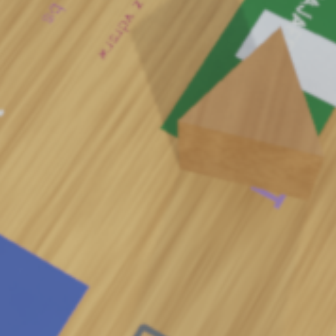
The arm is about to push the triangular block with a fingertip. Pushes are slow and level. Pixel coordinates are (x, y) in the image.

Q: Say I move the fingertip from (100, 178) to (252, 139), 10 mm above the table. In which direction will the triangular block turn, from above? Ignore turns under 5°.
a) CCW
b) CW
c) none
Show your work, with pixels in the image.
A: In the image, it goes mostly right.
The center of mass is at (256, 126). Projected to the push's height, it's at (254, 139).
The push's line passes through the center of mass.
Pushing right, through the center of mass, slides it with almost no turn.
Answer: c
